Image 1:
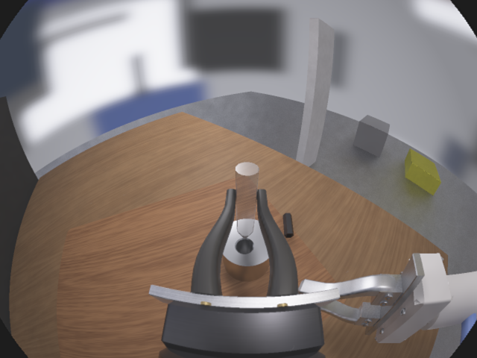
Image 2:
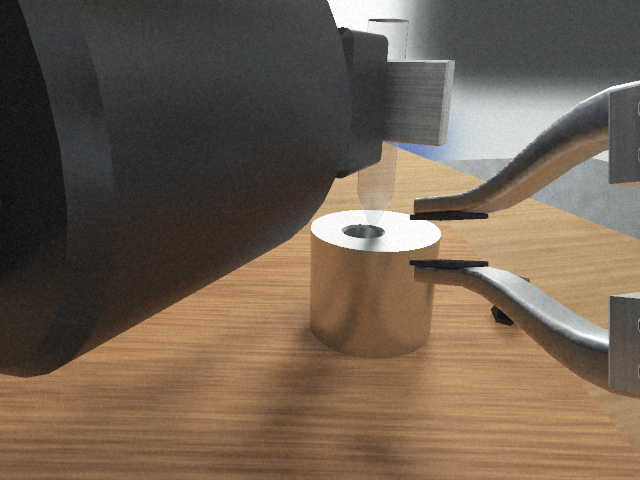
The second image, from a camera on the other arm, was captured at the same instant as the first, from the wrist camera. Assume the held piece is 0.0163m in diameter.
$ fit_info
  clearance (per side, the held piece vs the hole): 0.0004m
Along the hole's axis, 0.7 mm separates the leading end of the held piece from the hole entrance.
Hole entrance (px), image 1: (244, 245)
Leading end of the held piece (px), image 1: (244, 237)
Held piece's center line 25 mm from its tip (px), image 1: (245, 222)
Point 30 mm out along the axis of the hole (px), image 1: (244, 228)
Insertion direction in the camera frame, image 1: [0.02, 0.79, 0.62]
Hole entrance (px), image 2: (363, 231)
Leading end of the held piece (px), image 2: (372, 223)
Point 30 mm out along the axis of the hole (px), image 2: (366, 163)
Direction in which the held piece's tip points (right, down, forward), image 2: [-0.03, 0.94, 0.34]
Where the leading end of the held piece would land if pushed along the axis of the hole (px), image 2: (372, 225)
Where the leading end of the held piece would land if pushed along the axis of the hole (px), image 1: (244, 237)
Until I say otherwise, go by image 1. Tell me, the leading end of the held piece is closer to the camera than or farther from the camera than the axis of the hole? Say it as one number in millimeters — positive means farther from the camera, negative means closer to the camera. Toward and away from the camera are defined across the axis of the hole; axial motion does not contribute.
10
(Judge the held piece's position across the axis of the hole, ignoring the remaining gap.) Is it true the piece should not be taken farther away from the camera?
Yes
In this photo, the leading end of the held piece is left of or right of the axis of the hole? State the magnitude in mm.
0 mm
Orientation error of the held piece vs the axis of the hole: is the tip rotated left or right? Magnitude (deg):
1° left
